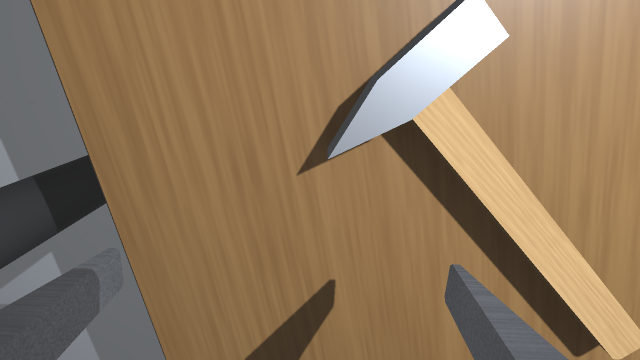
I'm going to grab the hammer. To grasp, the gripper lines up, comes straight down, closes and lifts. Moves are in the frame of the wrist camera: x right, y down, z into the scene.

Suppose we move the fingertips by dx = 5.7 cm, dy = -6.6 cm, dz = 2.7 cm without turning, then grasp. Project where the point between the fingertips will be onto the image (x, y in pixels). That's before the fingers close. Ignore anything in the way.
(429, 95)

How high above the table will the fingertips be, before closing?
0.8 cm

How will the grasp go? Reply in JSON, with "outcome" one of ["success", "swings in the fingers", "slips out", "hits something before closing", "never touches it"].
{"outcome": "success"}
